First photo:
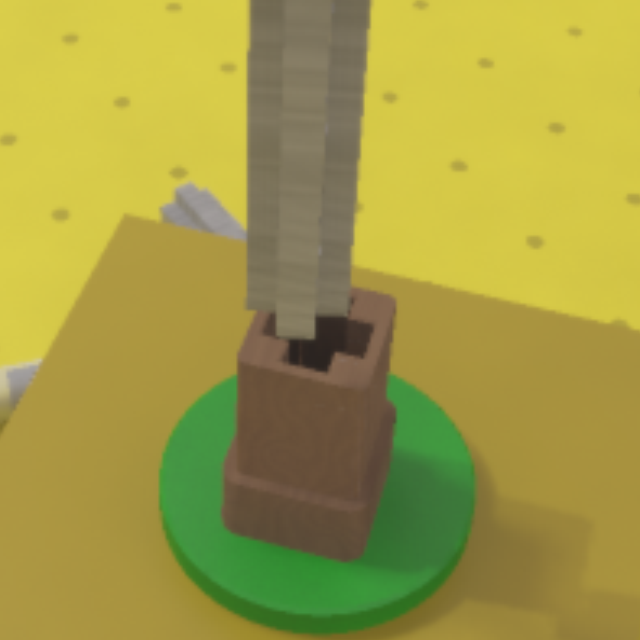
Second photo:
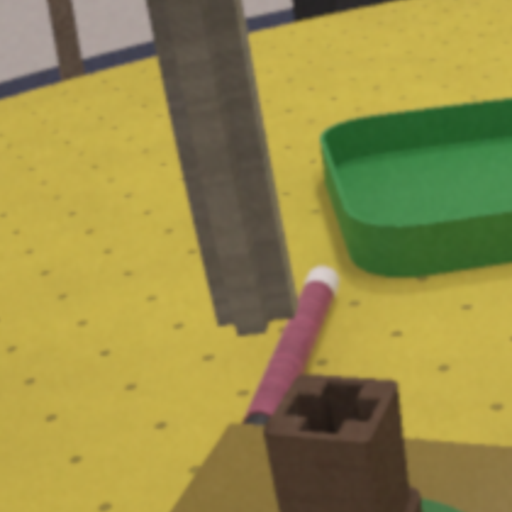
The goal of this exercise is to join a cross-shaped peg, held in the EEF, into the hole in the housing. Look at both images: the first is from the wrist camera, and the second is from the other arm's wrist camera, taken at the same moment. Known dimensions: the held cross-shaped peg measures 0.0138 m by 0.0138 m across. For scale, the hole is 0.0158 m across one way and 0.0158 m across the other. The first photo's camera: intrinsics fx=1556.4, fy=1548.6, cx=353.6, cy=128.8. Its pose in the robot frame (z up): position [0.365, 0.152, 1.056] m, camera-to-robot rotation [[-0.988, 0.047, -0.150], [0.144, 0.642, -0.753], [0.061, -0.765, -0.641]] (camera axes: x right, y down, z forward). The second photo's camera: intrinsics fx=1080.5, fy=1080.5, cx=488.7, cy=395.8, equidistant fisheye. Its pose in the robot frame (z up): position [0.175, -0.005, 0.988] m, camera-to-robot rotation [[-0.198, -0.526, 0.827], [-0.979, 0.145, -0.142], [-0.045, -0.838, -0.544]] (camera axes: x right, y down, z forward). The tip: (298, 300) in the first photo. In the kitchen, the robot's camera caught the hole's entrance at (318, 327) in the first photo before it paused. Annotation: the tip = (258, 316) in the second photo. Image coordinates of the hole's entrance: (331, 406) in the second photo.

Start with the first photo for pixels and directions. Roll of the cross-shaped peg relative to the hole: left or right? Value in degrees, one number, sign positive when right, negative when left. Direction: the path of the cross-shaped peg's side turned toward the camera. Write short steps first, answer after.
Across its tip, its midline runs from (250, 297) to (345, 303)
Matched to the hole, that would run from (252, 290) to (343, 311)
So it's rolled about 13° right
Answer: 13
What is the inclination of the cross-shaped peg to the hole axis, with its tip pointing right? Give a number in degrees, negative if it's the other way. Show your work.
Tip at (298, 300)
30 mm back along its center line: (304, 141)
If it were straight, that would be at (307, 134)
The difference has a component of 2.0 px left
At about 8.07 px/mm, that's 2.0 / 8.07 = 0.2 mm
Its back end leans asin(0.2 / 30) = 0° that way
Answer: 0
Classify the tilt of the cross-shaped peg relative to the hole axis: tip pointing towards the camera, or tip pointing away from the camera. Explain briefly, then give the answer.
If it were straight, the cross-shaped peg would be seen about 44° from end-on
It's seen about 41° from end-on
Its back end leans 44 - 41 = 3° towards the camera, so its tip points away from the camera
Answer: Away
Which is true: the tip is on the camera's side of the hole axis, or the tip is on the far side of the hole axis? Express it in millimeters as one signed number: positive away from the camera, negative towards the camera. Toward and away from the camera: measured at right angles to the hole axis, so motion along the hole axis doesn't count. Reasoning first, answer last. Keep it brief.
The first photo: tip at (298, 300), hole at (318, 327)
The second photo: tip at (258, 316), hole at (331, 406)
Let g be the gap along the axis, d the offset away from the first photo's camera, and s the offset to the right in the first photo
s ≈ -3.2 mm
In the first photo it looks 3.5 mm out along the axis: 0.68 g + 0.73 d + 0.01 s = 3.5
In the second photo it looks 17.2 mm out along the axis: 0.84 g - 0.09 d - 0.53 s = 17.2
Solving: g = 17.3 mm, d = -11.2 mm
Answer: -11.2
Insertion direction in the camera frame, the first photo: [-0.06, 0.77, 0.64]
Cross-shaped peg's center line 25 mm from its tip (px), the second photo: (230, 183)
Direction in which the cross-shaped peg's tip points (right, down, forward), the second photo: [0.09, 0.84, 0.54]
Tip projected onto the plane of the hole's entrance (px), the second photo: (273, 399)
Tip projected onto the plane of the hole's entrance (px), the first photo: (293, 383)
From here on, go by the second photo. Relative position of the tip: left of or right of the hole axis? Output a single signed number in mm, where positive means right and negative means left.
-10.2
